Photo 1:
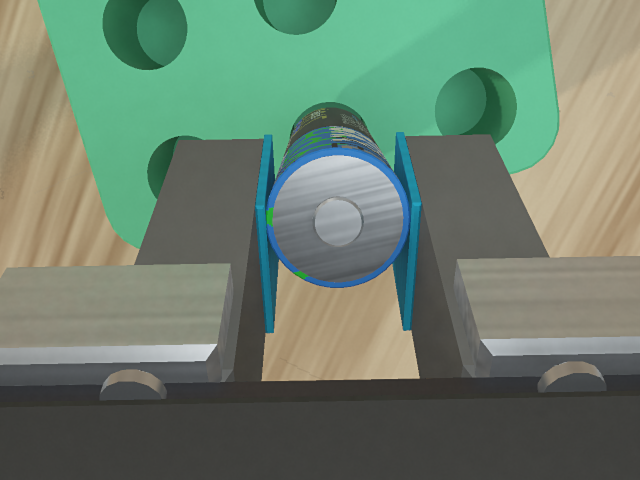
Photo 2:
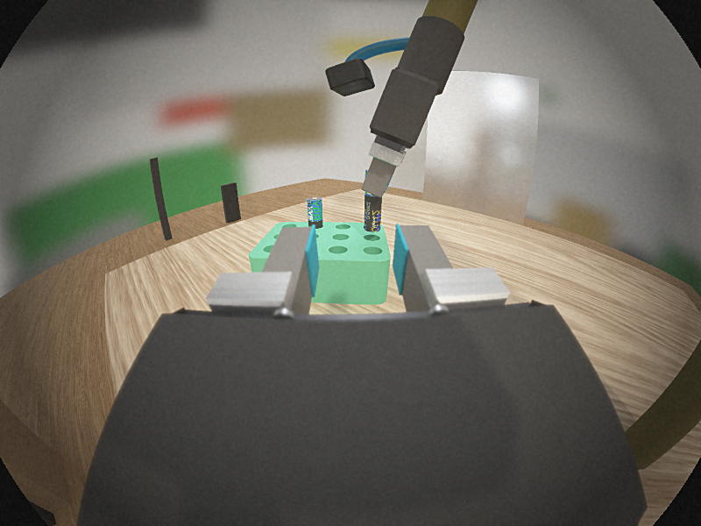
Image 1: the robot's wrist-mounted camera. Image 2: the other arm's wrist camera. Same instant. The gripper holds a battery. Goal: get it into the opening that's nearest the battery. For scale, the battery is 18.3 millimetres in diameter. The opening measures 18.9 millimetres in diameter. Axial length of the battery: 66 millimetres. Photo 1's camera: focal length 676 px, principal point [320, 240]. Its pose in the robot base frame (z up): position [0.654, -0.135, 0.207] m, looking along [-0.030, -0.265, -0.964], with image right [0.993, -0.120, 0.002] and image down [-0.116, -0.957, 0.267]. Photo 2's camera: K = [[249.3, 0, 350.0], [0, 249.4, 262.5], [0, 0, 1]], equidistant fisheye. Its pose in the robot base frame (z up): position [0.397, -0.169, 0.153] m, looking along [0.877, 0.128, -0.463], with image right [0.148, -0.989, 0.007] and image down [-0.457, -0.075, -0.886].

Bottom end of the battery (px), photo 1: [330, 149]
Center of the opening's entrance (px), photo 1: [329, 143]
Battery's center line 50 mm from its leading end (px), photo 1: [335, 196]
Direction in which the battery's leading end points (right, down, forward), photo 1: [0.00, -0.27, 0.96]
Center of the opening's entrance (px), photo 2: [371, 237]
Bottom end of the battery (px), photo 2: [372, 229]
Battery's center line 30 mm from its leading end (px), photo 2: [373, 202]
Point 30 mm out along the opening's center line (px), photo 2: [372, 211]
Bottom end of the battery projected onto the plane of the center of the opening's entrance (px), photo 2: [371, 237]
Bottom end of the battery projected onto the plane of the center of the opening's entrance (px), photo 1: [329, 143]
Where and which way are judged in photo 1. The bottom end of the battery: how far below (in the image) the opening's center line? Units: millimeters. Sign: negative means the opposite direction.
0.2
